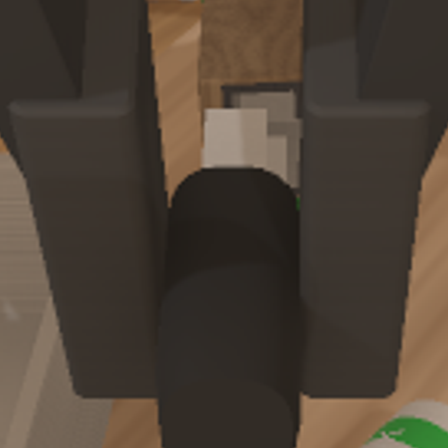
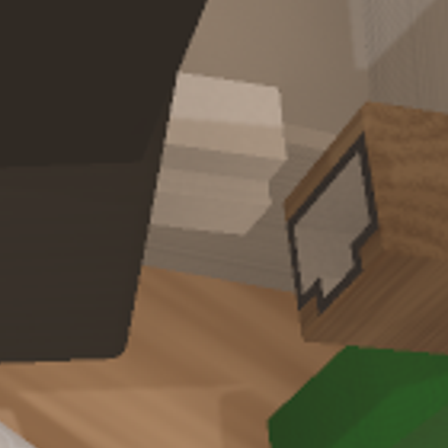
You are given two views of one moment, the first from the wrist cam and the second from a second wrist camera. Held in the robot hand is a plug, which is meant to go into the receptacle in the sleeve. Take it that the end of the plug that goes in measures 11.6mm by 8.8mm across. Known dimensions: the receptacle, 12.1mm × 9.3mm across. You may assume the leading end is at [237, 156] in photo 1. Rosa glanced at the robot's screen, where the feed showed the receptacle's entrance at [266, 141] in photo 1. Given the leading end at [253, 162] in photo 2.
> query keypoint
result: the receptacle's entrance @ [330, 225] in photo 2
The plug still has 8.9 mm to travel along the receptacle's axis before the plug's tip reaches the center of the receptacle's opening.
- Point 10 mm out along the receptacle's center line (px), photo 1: [265, 189]
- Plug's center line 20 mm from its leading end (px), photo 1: [233, 262]
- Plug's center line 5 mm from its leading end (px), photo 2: [200, 155]
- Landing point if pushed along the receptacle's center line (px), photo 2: [345, 174]
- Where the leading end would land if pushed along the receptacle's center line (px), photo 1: [239, 115]
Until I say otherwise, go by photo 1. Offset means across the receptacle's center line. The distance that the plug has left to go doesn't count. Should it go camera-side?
No.
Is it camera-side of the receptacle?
Yes.
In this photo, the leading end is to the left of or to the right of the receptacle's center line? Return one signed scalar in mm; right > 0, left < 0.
-3.2
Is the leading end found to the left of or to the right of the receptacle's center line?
Left
